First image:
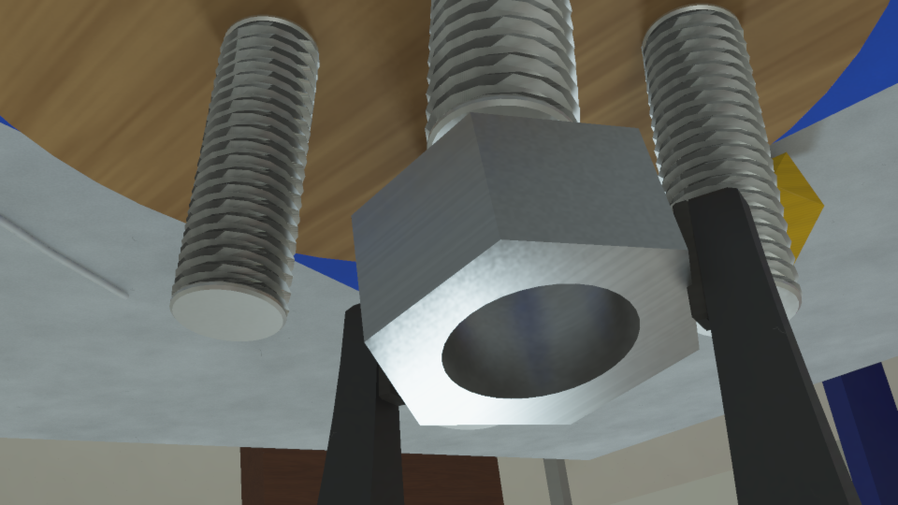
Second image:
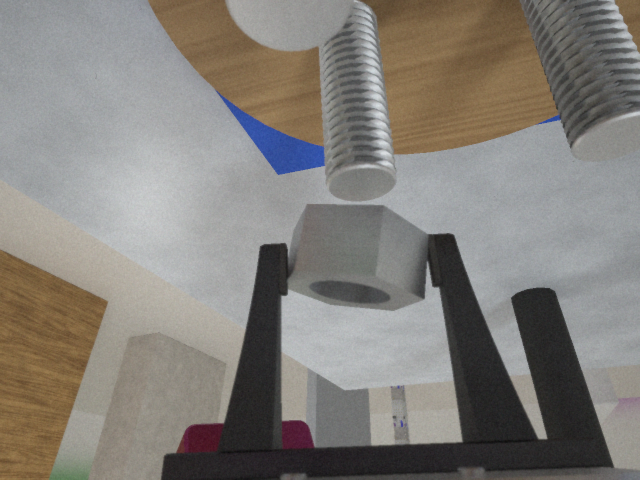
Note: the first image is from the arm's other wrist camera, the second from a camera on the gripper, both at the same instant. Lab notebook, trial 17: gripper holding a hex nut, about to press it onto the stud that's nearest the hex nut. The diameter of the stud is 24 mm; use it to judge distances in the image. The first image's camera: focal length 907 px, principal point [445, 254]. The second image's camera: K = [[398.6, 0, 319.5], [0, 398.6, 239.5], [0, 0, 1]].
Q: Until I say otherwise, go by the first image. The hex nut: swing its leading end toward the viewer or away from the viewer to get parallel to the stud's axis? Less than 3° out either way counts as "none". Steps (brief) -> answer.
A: If it were straight, the hex nut would be seen about 56° from end-on
It's seen about 50° from end-on
Its rear end leans 56 - 50 = 6° toward the viewer, so its leading end points away from the viewer
So: Toward
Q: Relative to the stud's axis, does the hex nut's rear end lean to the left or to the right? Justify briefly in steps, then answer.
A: Leading end at [510, 223]
20 mm back along its center line: [540, 343]
If it were straight, that would be at [513, 354]
The difference has a component of 26.6 px to the right
At about 8.03 px/mm, that's 26.6 / 8.03 = 3.3 mm
Its rear end leans asin(3.3 / 20) = 9° that way, so its leading end points to the left
So: Right
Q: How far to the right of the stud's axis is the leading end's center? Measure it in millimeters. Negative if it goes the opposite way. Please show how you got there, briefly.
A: Leading end at [510, 223], stud at [503, 154]
Gap along the axis ≈ 15.1 mm
Pushed straight on, it lands at [507, 138]
Its miss has a component of 5.0 px to the right
Scale that way ≈ 6.75 px/mm
Offset = 5.0 / 6.75 = 0.7 mm
So: 0.7
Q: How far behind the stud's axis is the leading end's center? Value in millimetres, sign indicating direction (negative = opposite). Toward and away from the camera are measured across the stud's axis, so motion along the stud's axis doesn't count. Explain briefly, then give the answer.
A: The first image: leading end at [510, 223], stud at [503, 154]
The second image: leading end at [357, 231], stud at [361, 185]
Let g be the gap along the axis, d the offset away from the first image's camera, and s the offset to the right in the first image
s ≈ 0.7 mm
In the first image it looks 9.5 mm out along the axis: 0.78 g + 0.62 d = 9.5
In the second image it looks 14.4 mm out along the axis: 0.87 g - 0.42 d - 0.27 s = 14.4
Solving: g = 15.0 mm, d = -3.6 mm
So: -3.6
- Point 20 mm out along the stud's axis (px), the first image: [505, 267]
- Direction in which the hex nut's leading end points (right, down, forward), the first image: [-0.14, -0.76, 0.63]
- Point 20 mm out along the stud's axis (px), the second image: [366, 241]
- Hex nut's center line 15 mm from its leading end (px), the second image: [351, 276]
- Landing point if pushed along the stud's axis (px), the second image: [354, 190]
